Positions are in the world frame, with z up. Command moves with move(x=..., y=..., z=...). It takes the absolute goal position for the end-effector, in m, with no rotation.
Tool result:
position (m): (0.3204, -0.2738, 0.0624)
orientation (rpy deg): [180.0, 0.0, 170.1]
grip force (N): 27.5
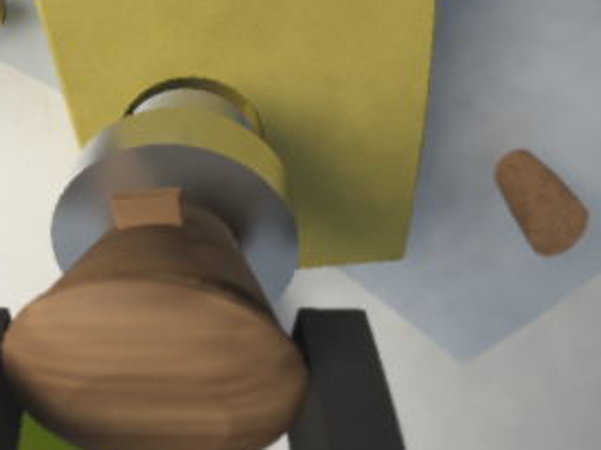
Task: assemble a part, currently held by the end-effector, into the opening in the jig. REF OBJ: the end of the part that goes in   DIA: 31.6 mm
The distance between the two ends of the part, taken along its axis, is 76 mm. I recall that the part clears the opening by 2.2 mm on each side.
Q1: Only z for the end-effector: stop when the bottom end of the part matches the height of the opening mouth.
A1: move(x=0.3204, y=-0.2738, z=0.0521)
